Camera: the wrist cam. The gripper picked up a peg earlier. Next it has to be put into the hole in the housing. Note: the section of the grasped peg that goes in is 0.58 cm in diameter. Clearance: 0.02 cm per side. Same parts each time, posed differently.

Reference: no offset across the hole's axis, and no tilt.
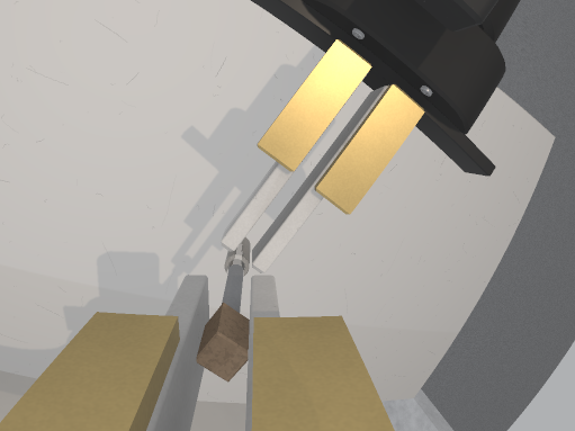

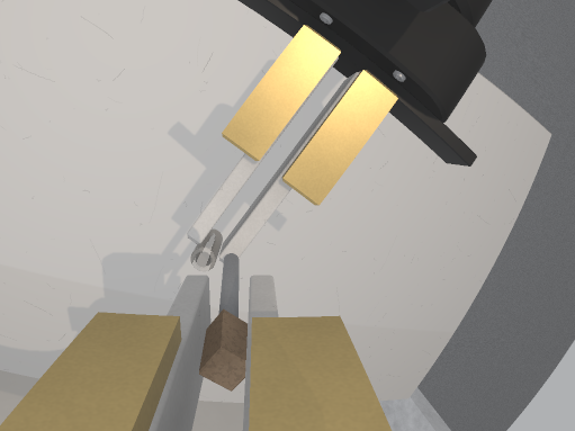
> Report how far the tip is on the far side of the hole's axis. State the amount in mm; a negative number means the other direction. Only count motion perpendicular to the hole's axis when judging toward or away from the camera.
-4.0
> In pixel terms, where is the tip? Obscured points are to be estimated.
(231, 259)
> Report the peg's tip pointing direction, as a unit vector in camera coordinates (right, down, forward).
[-0.01, -0.30, 0.95]

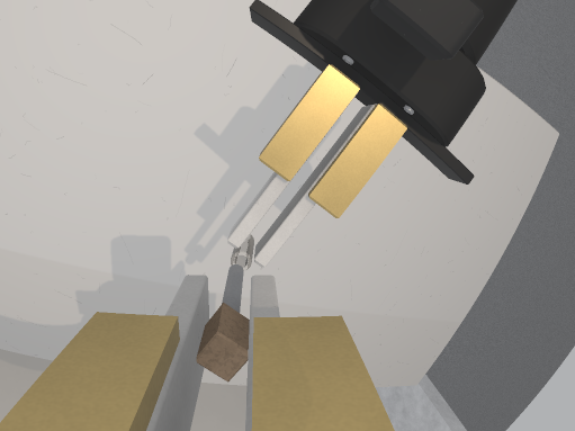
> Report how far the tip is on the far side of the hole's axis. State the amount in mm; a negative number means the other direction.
-6.7
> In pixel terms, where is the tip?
(236, 271)
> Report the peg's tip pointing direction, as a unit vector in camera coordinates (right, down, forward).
[0.03, -0.18, 0.98]

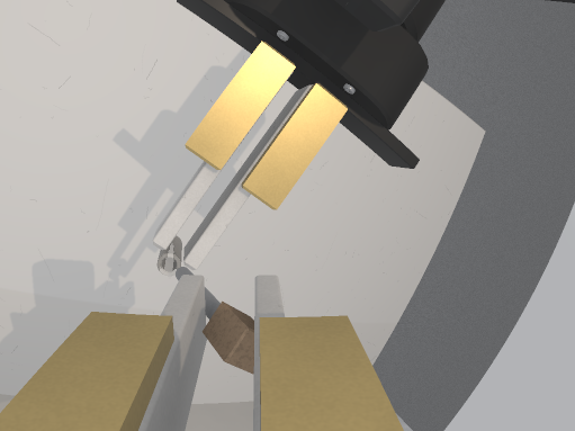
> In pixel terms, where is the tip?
(182, 273)
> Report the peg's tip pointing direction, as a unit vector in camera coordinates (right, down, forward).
[-0.40, -0.15, 0.90]

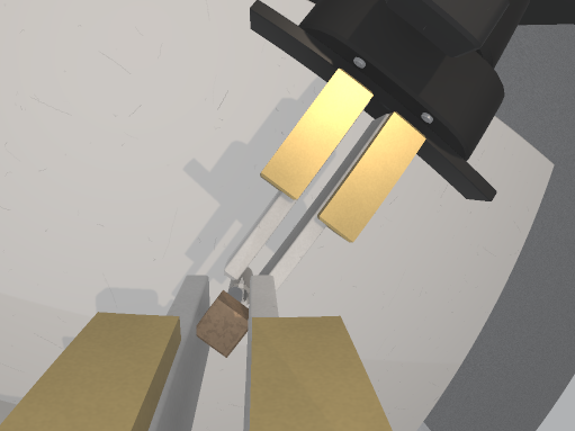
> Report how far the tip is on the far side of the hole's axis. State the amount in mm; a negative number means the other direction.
-1.1
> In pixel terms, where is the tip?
(235, 293)
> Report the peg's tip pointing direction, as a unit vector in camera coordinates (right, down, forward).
[0.02, 0.08, 1.00]

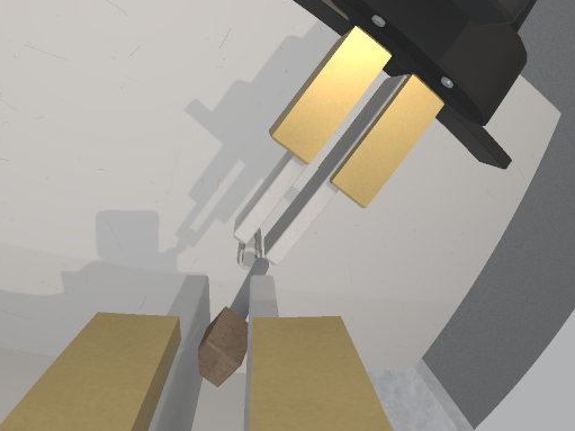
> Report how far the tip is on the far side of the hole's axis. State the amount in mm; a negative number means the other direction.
0.0
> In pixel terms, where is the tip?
(261, 264)
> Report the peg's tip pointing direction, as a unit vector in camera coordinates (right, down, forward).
[0.22, -0.26, 0.94]

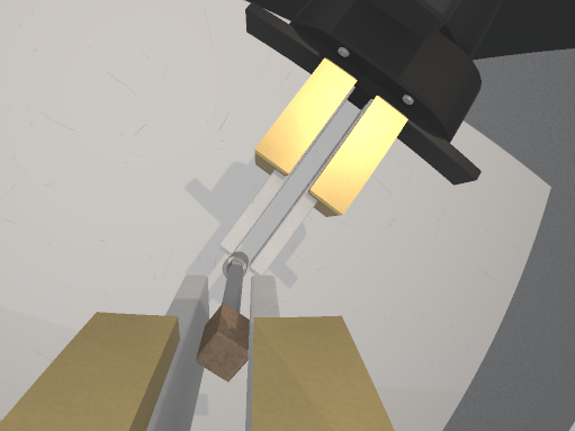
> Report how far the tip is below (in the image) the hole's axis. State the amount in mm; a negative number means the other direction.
-0.1
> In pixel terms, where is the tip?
(236, 271)
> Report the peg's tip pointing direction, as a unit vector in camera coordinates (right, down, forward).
[0.03, -0.18, 0.98]
